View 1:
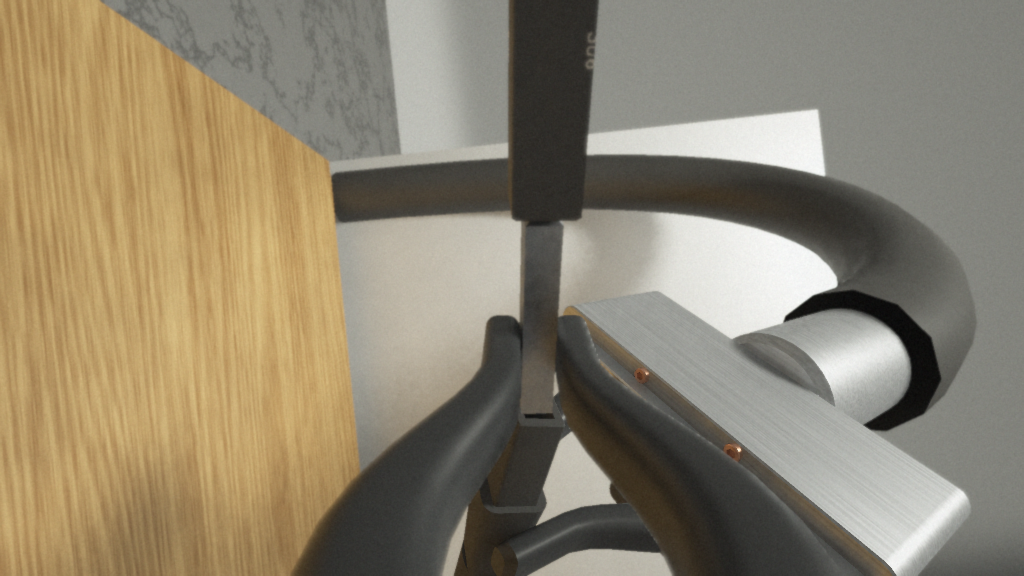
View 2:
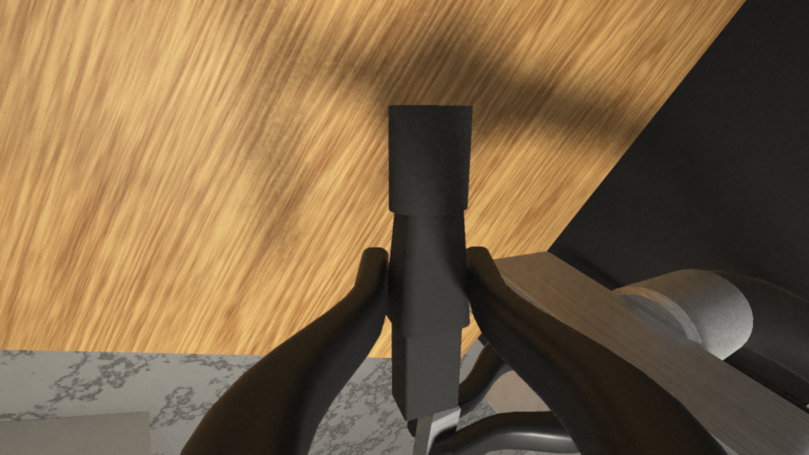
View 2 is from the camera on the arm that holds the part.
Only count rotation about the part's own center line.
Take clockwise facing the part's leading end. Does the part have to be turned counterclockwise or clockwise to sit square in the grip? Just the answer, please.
Counterclockwise
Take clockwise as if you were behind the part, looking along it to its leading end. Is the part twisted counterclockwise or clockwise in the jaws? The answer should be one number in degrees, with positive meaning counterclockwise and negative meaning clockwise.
21
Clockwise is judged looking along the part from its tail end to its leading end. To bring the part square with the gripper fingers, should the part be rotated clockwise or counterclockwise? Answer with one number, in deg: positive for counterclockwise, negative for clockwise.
-21
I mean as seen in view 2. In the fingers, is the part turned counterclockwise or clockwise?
Counterclockwise
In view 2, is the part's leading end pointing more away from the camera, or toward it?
Away
